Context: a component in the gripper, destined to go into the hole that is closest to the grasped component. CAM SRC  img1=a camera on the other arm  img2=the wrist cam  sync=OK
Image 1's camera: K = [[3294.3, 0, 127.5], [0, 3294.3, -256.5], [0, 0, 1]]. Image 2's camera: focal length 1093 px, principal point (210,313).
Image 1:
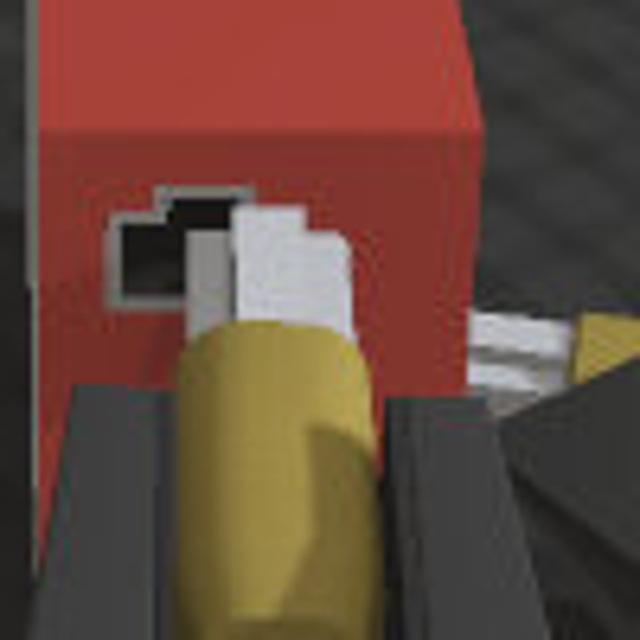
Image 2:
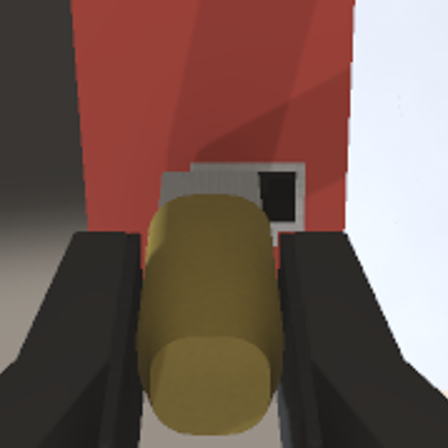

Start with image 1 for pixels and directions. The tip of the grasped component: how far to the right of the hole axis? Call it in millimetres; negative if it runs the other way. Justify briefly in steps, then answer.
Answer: Tip at (265,268), hole at (202,260)
Gap along the axis ≈ 0.4 mm
Pushed straight in, it lands at (264,264)
Its miss has a component of 61.7 px to the right
Scale that way ≈ 13.6 px/mm
Offset = 61.7 / 13.6 = 4.5 mm
So: 4.5

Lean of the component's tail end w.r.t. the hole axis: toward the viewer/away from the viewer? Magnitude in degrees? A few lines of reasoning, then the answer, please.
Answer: If it were straight, the component would be seen about 37° from end-on
It's seen about 35° from end-on
Its tail end leans 37 - 35 = 2° toward the viewer, so its tip points away from the viewer
So: 2 degrees toward

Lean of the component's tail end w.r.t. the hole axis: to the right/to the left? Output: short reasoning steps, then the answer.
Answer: Tip at (265,268)
30 mm back along its center line: (274,536)
If it were straight, that would be at (291,544)
The difference has a component of 16.4 px to the left
At about 15.3 px/mm, that's 16.4 / 15.3 = 1.1 mm
Its tail end leans asin(1.1 / 30) = 2° that way, so its tip points to the right
So: Left

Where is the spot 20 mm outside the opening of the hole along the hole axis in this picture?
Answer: (214,436)

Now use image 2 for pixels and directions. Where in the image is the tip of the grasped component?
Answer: (210,195)

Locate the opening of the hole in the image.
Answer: (247,197)

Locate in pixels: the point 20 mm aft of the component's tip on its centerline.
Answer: (210,267)

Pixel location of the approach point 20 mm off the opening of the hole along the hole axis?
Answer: (246,266)

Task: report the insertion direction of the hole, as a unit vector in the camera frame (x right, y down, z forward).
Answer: [0.04, -0.47, 0.88]

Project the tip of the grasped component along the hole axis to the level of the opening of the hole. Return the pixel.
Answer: (210,194)

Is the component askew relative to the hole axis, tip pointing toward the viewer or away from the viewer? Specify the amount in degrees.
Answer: 1 degree toward
